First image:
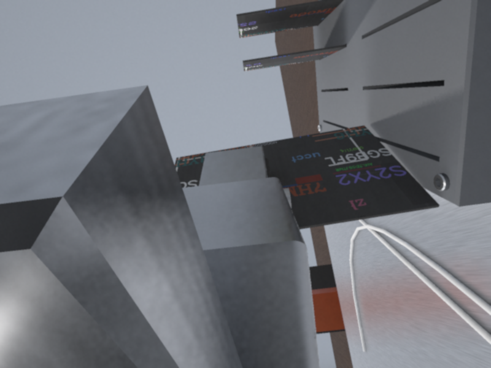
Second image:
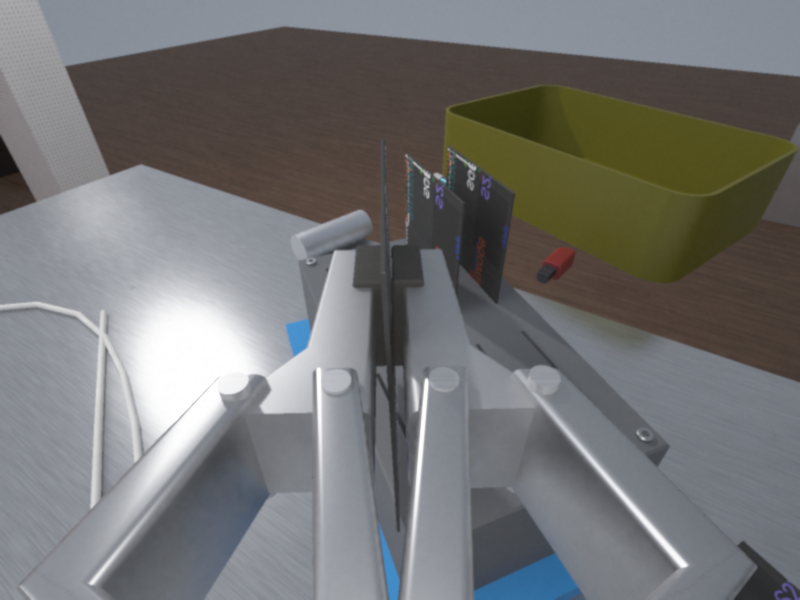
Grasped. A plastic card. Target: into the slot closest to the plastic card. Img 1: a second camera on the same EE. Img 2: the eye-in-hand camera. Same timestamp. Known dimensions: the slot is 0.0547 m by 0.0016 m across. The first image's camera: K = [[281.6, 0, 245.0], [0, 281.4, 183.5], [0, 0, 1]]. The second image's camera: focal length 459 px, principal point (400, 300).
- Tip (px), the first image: (394, 157)
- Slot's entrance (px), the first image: (392, 143)
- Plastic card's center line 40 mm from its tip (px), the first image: (287, 175)
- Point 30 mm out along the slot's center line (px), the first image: (312, 154)
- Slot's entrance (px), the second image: (405, 431)
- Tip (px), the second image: (396, 443)
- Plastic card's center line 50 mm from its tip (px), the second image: (390, 326)
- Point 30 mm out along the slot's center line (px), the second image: (405, 367)
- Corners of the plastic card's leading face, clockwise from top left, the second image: (393, 380), (395, 380), (400, 527), (396, 527)
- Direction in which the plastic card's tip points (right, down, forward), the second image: [0.02, 0.77, 0.64]
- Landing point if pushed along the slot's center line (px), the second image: (396, 445)
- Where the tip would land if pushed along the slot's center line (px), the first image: (396, 157)
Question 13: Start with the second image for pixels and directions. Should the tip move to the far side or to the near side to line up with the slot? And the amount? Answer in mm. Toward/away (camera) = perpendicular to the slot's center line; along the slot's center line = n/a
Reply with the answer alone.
Far side, 5.0 mm
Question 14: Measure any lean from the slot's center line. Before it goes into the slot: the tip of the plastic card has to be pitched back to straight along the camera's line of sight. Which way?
Toward the lens
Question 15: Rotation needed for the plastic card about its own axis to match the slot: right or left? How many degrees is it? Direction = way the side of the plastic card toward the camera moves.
Right, 19.8 degrees
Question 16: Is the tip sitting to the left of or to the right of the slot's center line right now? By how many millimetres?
Left, 2.9 mm
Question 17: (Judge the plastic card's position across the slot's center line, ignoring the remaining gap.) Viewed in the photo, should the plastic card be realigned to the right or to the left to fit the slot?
Right
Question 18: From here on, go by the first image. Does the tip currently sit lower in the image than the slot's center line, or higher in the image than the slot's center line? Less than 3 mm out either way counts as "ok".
Lower
